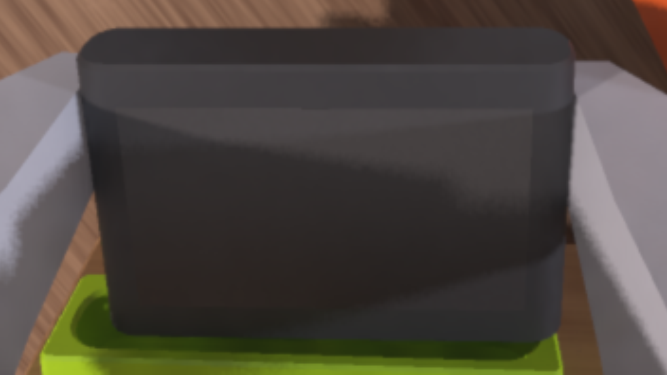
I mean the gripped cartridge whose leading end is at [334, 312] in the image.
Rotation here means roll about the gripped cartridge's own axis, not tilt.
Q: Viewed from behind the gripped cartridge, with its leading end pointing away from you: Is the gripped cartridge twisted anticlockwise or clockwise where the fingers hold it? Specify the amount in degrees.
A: 0°
